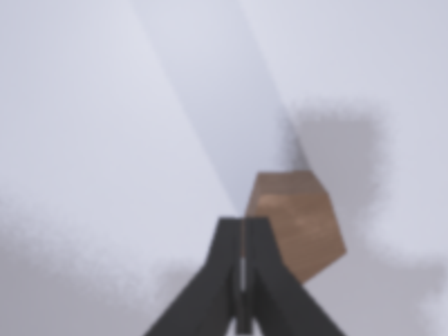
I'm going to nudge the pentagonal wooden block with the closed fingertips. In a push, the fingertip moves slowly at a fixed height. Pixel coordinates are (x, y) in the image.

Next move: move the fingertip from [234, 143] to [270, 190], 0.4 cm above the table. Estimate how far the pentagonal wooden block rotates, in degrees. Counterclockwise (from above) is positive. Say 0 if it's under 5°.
0
